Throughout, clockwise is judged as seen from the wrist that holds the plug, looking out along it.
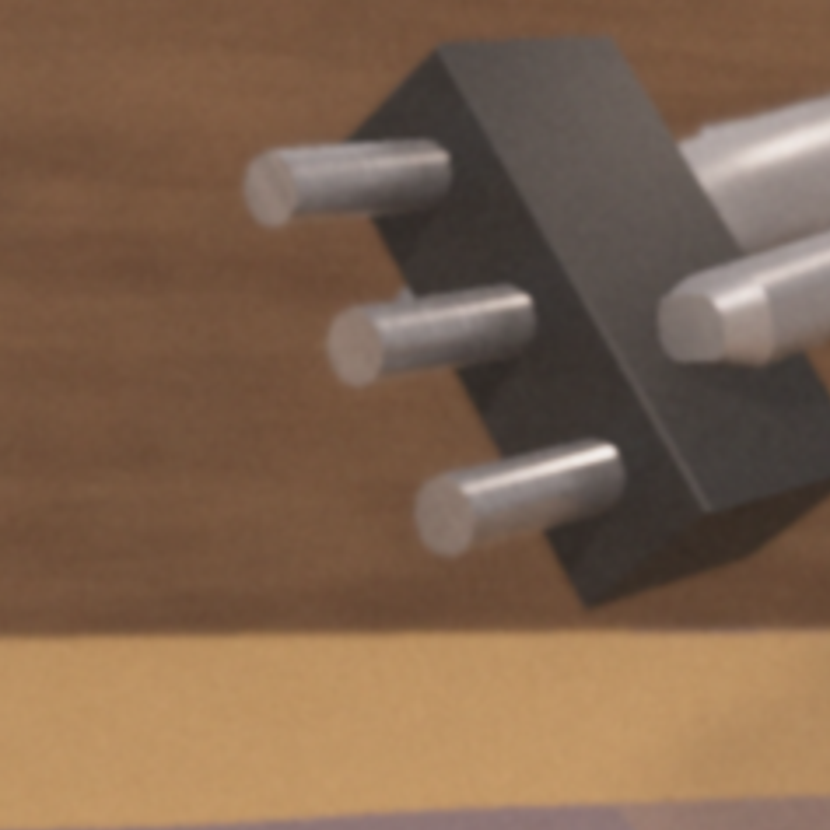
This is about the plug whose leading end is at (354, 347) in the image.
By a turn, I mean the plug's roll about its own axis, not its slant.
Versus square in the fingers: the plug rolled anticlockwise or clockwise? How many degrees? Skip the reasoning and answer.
clockwise, 32 degrees
